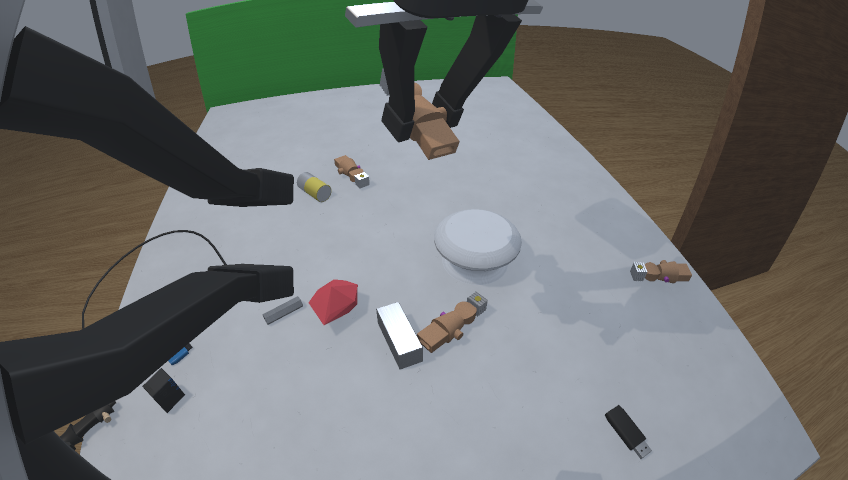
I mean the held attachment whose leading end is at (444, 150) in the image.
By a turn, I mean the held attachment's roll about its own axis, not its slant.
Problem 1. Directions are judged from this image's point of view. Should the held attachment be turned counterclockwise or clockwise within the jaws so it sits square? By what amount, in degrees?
Clockwise, 3 degrees

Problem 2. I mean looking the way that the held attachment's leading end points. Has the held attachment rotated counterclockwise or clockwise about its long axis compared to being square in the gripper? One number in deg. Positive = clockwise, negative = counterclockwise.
+3
